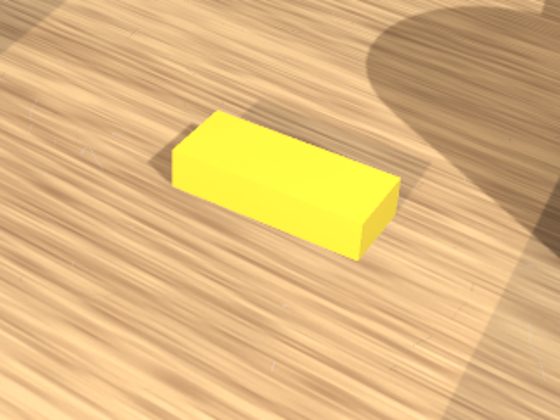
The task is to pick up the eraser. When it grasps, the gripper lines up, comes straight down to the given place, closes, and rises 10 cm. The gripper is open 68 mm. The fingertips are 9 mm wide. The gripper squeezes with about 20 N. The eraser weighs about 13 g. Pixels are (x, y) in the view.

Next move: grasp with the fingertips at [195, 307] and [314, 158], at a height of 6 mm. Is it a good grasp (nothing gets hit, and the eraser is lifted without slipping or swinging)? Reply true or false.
true
